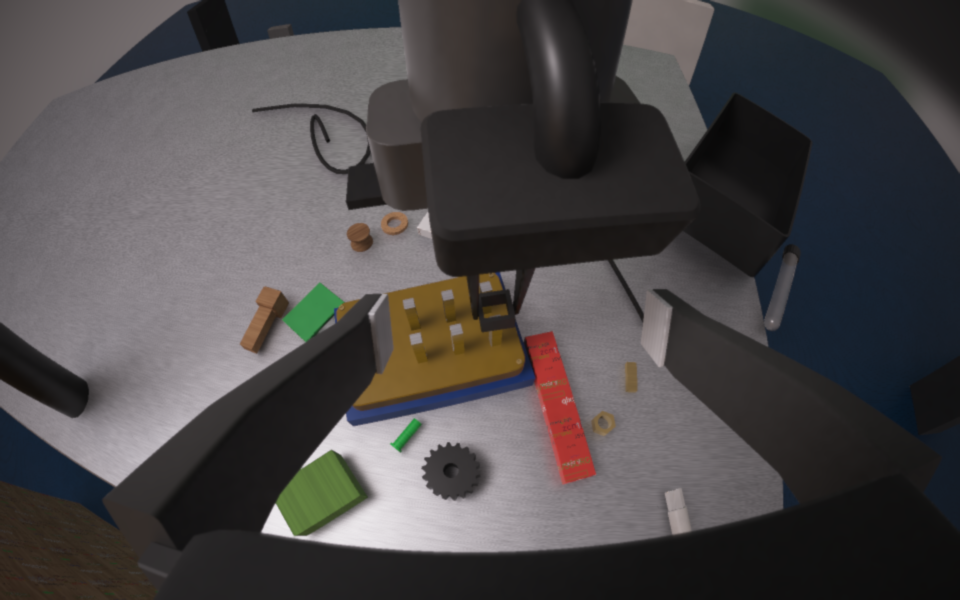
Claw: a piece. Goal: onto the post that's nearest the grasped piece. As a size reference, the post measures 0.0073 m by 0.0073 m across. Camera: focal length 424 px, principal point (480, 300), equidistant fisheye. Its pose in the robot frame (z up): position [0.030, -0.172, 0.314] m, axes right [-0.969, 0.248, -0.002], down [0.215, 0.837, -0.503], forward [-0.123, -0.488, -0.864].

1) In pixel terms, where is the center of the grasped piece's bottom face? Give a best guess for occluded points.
(495, 315)
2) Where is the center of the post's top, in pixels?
(496, 320)
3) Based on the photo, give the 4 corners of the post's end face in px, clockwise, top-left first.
(489, 316), (500, 314), (503, 323), (492, 326)
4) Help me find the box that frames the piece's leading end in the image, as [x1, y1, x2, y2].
[476, 299, 515, 332]
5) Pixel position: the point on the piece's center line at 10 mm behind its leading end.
(495, 307)
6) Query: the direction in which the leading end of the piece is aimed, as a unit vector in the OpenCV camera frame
[0.06, 0.56, 0.83]
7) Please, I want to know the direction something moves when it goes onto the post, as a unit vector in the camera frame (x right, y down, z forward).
[0.00, 0.50, 0.86]
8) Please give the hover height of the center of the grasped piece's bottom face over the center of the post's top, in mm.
2.3
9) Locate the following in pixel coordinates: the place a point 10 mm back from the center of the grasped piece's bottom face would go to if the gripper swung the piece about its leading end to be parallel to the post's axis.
(496, 308)
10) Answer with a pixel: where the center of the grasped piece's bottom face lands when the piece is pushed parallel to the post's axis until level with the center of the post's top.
(495, 317)
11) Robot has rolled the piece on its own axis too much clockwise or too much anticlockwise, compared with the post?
clockwise
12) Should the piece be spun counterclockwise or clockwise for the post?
Counterclockwise
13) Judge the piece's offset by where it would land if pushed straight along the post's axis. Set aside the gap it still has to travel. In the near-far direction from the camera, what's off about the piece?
It's too far from the camera.
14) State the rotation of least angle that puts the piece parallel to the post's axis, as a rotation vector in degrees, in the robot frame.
[-4, -2, 0]
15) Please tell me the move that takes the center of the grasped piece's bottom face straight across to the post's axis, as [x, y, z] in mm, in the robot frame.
[0.1, 2.3, 0.0]
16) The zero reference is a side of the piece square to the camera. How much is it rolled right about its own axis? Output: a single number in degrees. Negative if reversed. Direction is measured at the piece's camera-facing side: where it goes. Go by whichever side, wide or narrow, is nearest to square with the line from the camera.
7
